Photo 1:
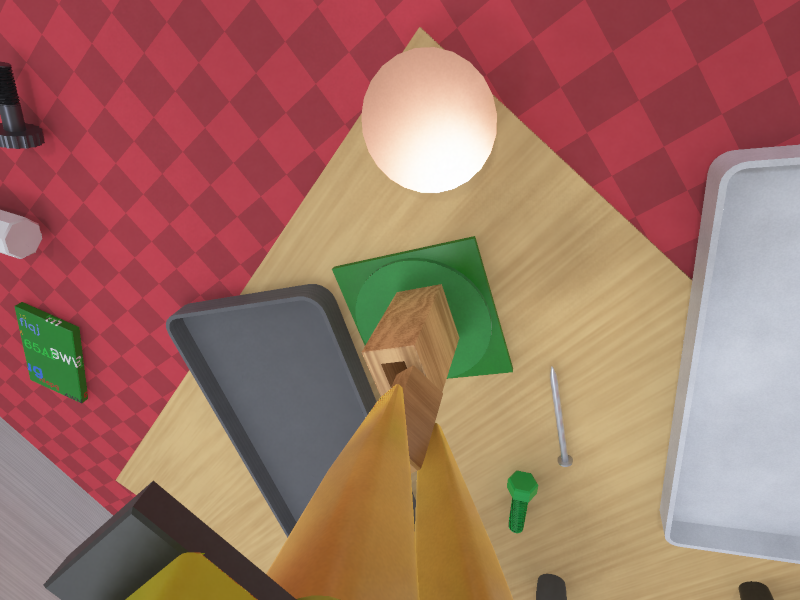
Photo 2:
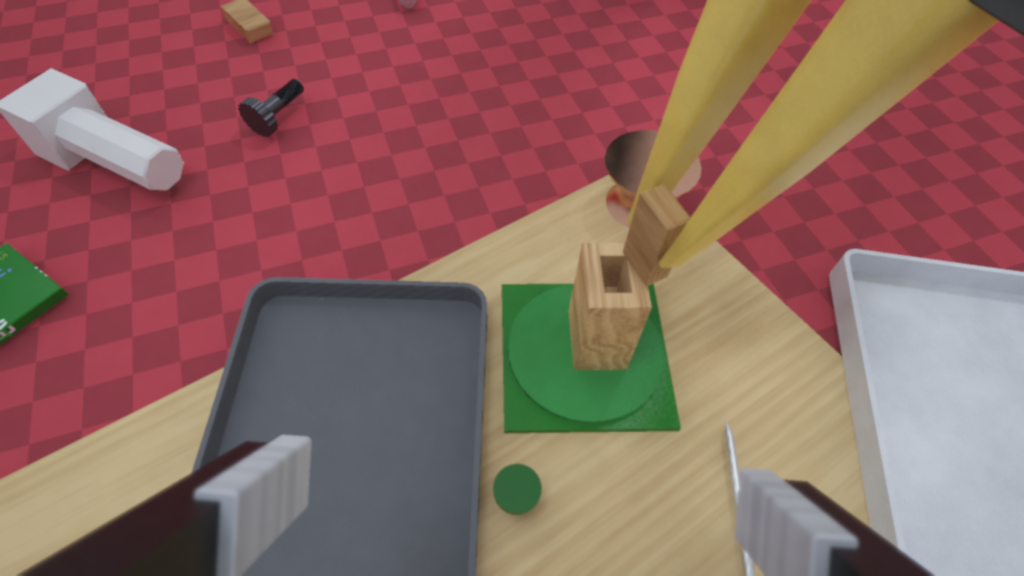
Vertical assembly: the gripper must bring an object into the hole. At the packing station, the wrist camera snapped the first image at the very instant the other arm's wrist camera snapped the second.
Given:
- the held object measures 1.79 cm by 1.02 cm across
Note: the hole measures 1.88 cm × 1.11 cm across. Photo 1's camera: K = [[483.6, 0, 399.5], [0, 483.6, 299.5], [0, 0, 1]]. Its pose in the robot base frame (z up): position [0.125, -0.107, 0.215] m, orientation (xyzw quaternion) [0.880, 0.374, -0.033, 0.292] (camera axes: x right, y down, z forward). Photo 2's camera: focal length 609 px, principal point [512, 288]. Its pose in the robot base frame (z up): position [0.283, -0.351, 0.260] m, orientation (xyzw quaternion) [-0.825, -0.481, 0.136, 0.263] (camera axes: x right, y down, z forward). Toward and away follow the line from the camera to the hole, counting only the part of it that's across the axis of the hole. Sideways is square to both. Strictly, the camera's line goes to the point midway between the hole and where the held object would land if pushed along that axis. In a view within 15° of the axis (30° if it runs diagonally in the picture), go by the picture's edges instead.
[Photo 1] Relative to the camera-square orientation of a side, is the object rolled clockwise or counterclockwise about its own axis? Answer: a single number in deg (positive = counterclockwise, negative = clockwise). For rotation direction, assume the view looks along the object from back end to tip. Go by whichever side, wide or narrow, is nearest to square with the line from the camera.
-32.3
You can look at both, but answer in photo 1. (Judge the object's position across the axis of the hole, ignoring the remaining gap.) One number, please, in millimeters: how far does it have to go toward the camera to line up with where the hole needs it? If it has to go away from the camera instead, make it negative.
-7.1 mm
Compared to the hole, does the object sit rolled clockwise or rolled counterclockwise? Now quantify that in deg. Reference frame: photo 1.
Counterclockwise, 24.4°
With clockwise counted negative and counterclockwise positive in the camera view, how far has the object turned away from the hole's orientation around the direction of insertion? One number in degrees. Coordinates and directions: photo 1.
+24.4°
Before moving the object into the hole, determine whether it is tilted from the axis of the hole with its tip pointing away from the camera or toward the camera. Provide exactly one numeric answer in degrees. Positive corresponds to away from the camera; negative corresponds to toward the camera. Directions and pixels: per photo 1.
-3.9
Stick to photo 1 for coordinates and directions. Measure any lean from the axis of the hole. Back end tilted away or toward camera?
away
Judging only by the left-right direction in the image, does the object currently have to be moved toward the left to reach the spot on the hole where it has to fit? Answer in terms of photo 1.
Yes
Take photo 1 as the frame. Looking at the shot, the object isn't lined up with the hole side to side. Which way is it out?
Right
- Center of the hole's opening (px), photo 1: [399, 380]
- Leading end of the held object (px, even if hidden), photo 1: [420, 382]
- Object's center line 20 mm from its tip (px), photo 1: [407, 418]
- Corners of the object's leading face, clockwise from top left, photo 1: [399, 373], [414, 365], [440, 391], [426, 398]
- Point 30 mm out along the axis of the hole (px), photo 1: [377, 429]
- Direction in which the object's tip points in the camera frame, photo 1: [0.27, -0.55, 0.79]
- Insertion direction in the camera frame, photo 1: [0.28, -0.49, 0.83]
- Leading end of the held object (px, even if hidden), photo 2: [644, 265]
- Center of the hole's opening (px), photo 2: [615, 273]
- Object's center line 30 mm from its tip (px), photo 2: [660, 220]
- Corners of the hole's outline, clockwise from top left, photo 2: [599, 255], [626, 255], [632, 292], [604, 292]
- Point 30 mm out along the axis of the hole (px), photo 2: [629, 225]
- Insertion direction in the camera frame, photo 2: [-0.03, 0.56, 0.82]
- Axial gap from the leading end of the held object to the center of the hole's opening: 4.3 mm
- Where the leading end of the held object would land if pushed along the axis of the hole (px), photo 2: [642, 272]
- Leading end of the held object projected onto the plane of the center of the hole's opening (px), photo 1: [422, 376]
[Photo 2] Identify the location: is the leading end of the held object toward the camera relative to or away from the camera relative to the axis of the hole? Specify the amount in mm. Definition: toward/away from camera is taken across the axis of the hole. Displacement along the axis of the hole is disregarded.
Away, 4.8 mm
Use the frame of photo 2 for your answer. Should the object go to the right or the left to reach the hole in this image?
The left
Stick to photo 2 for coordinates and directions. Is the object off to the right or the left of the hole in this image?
The right
